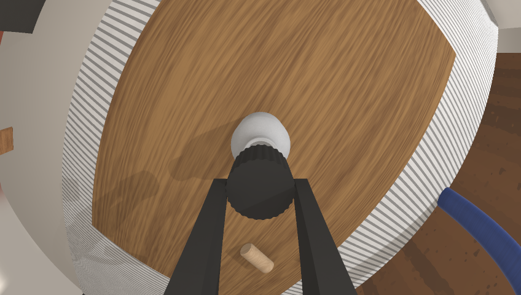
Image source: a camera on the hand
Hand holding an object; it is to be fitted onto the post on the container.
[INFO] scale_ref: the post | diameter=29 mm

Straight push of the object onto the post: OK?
Yes. It's lined up and straight, so guide it straight on.
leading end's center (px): [260, 171]
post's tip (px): [260, 155]
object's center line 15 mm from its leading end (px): [260, 182]
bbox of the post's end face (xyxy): [243, 138, 278, 172]
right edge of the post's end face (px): [278, 155]
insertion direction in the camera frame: [0.00, -0.27, 0.96]
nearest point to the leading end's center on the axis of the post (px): [260, 172]
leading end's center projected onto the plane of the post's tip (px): [260, 155]
